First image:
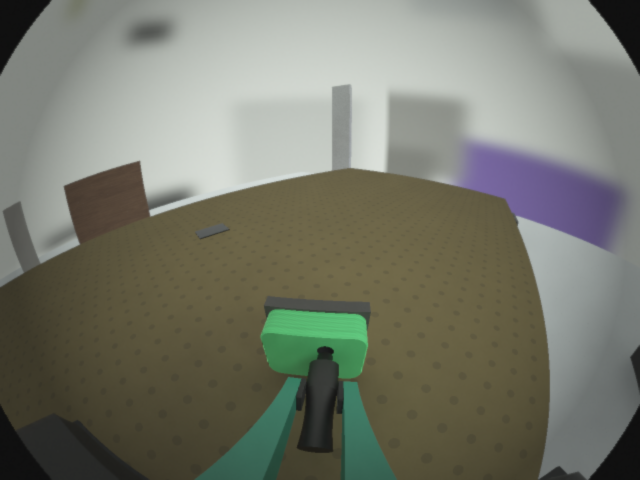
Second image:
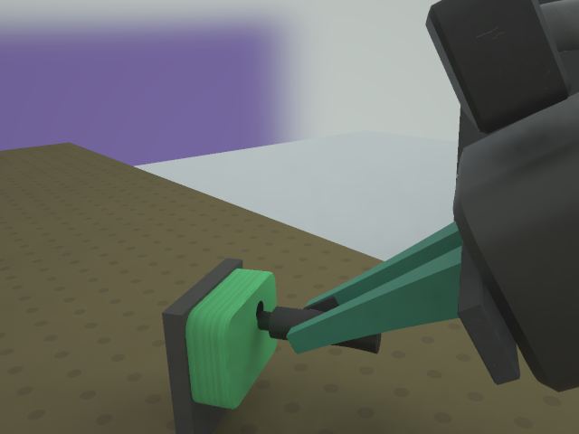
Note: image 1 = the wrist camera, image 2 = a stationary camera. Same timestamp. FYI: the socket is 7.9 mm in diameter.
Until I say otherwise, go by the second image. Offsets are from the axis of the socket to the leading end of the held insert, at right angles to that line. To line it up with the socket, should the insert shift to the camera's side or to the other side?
the camera's side
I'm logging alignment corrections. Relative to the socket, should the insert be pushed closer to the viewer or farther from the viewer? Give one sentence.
It should be pushed closer to the viewer.
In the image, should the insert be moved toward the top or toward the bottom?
Top
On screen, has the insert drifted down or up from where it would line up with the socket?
Down
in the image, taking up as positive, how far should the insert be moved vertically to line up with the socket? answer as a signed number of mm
+3.4 mm
